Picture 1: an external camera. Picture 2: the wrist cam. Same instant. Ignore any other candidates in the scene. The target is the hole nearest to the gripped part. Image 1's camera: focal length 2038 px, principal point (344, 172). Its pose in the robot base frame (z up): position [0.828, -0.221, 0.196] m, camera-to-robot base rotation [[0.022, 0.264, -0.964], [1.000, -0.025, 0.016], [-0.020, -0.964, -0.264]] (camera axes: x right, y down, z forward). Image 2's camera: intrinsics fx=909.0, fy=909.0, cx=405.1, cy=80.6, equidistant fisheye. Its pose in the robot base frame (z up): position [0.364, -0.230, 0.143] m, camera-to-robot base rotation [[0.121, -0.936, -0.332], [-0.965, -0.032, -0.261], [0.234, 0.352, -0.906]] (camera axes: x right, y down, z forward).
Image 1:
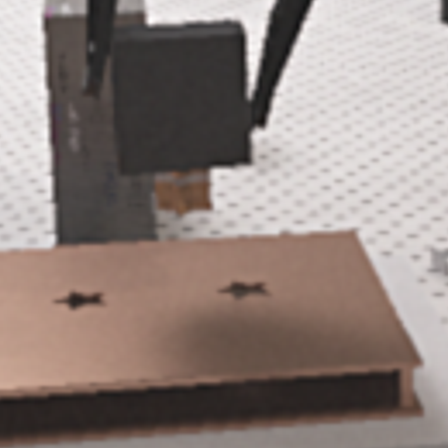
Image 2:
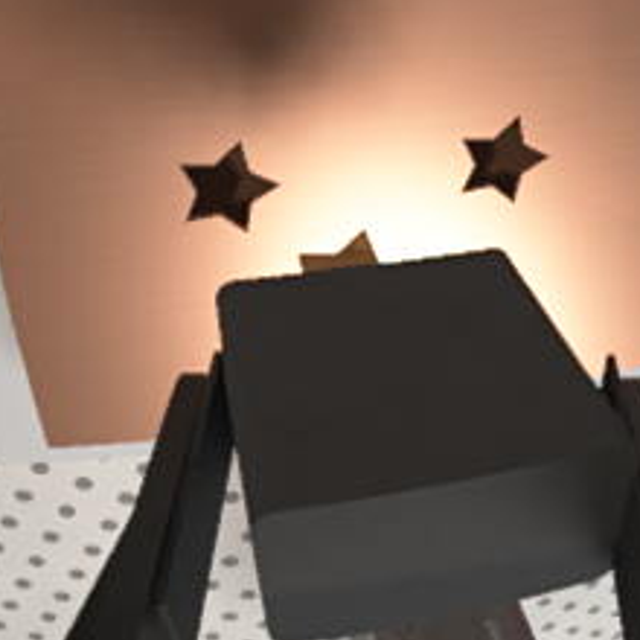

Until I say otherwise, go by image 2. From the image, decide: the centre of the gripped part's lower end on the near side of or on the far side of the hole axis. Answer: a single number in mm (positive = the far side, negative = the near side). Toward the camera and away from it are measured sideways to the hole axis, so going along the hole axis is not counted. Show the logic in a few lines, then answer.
Image 2: tip at (346, 277), hole at (226, 189)
Image 1: tip at (187, 208), hole at (244, 289)
Let g be the gap along the axis, d the offset away from image 2's camera, and s the offset to the right in image 2
s ≈ 14.0 mm
In image 2 it looks 13.7 mm out along the axis: 0.46 g + 0.88 d - 0.1 s = 13.7
In image 1 it looks 22.5 mm out along the axis: 0.95 g + 0.31 d - 0.07 s = 22.5
Solving: g = 23.0 mm, d = 5.1 mm
Answer: 5.1
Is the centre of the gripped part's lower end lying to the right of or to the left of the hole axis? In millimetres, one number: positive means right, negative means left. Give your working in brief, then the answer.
Tip at (346, 277), hole at (226, 189)
Gap along the axis ≈ 23.2 mm
Pushed straight in, it lands at (320, 197)
Its miss has a component of 89.9 px right
Scale that way ≈ 6.43 px/mm
Offset = 89.9 / 6.43 = 14.0 mm
Answer: 14.0
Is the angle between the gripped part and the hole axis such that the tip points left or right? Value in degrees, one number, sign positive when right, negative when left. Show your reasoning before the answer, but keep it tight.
Tip at (346, 277)
30 mm back along its center line: (401, 423)
If it were straight, that would be at (397, 424)
The difference has a component of 4.6 px right
At about 9.26 px/mm, that's 4.6 / 9.26 = 0.5 mm
Its tail end leans asin(0.5 / 30) = 1° that way, so its tip points left
Answer: -1
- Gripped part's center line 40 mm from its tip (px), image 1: (178, 63)
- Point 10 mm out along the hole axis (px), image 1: (243, 254)
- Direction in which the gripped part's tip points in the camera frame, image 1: [0.04, 0.96, 0.27]
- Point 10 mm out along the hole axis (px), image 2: (230, 221)
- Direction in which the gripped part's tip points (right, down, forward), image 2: [-0.25, -0.35, 0.90]
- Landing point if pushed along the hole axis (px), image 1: (190, 289)
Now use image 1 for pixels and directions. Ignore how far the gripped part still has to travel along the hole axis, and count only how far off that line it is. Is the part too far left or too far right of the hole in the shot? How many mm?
Left, 14.7 mm
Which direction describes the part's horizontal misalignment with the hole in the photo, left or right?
Left
